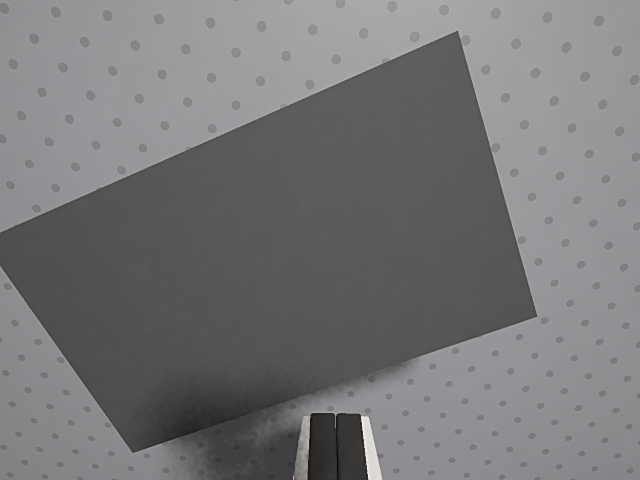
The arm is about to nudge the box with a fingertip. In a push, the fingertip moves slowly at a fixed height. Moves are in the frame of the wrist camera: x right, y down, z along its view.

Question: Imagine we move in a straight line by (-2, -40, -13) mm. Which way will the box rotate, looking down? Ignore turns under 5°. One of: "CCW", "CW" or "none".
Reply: CCW
